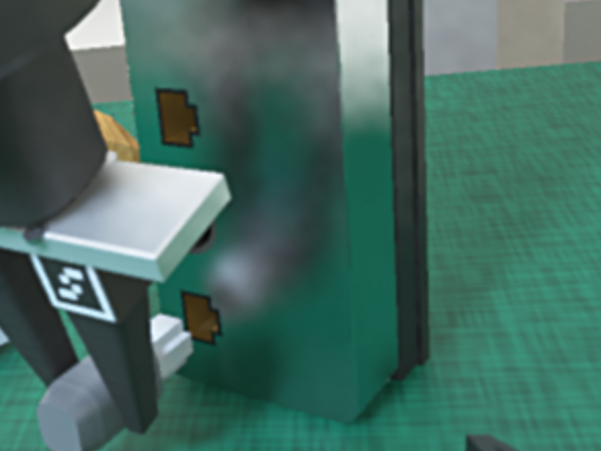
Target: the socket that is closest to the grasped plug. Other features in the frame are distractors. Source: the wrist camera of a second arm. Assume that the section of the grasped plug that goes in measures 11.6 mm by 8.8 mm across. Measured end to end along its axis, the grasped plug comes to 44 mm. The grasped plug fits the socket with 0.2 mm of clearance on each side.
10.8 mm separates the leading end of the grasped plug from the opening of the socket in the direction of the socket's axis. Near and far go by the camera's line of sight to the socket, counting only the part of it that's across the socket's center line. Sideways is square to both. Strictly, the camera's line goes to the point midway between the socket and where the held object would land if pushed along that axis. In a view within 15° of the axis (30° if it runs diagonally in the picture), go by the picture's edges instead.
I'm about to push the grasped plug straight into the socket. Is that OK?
Yes. It's lined up and straight, so push it straight in.
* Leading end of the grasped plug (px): (173, 337)
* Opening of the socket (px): (198, 317)
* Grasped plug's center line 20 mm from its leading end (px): (124, 377)
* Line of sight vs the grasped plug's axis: 47.0 degrees
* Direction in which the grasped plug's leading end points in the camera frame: [0.61, -0.38, 0.70]
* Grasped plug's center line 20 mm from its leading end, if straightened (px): (124, 377)
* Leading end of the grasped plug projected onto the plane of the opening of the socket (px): (197, 317)
